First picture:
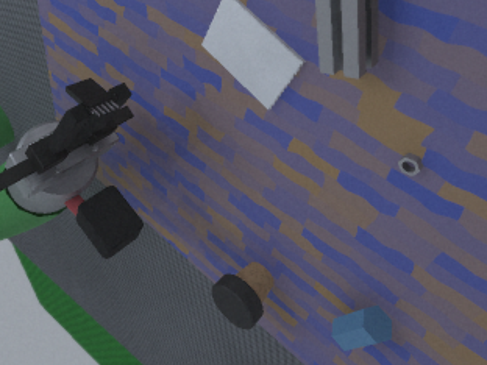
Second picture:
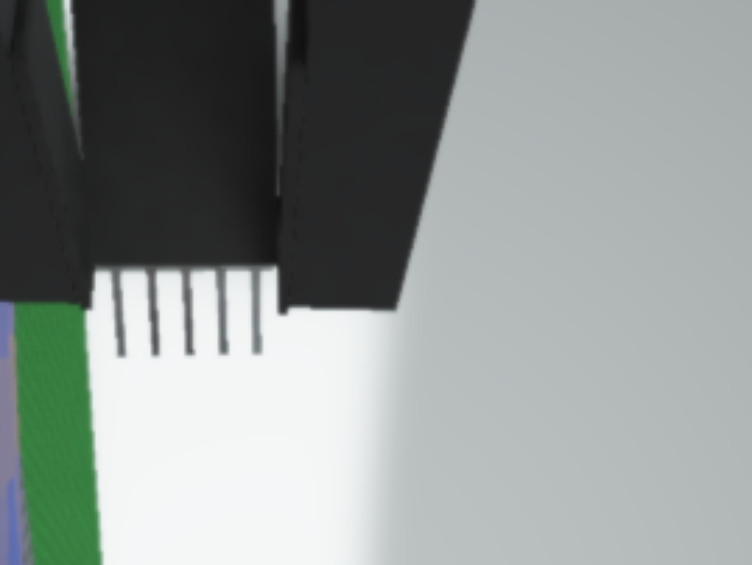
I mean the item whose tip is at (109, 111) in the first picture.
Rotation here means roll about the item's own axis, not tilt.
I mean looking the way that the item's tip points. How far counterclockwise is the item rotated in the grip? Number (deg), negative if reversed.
5
